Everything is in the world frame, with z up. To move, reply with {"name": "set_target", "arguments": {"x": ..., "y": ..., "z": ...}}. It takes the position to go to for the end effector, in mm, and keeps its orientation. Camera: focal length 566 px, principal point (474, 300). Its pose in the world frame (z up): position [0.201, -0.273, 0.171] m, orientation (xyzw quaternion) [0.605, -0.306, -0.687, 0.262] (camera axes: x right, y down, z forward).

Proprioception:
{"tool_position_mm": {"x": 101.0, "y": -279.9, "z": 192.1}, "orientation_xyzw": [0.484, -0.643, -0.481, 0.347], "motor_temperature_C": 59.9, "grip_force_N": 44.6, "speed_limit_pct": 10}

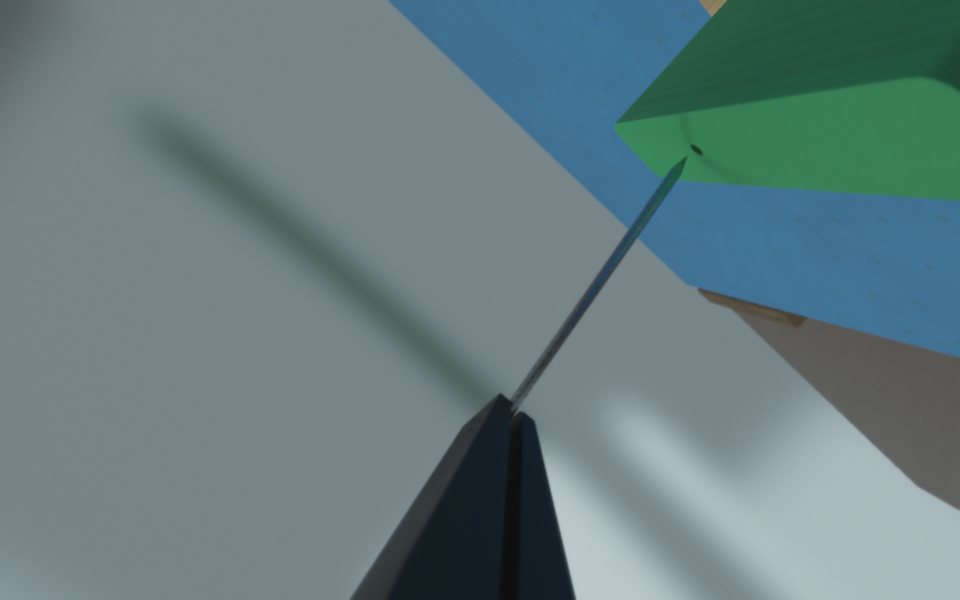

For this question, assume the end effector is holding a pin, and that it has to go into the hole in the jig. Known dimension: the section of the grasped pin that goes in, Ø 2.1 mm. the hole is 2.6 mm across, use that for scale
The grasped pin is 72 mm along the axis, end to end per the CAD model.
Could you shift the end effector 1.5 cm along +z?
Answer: {"name": "set_target", "arguments": {"x": 101.0, "y": -279.9, "z": 207.1}}
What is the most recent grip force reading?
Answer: 44.6 N
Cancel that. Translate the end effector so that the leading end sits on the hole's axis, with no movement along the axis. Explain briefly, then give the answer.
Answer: Now at {"x": 101.0, "y": -279.9, "z": 192.1}
Move by {"x": 2.3, "y": -0.5, "z": 0.0}
x: 101.0 + 2.3 = 103.3
y: -279.9 - 0.5 = -280.4
z: 192.1 + 0.0 = 192.1
Final answer: {"name": "set_target", "arguments": {"x": 103.3, "y": -280.4, "z": 192.1}}
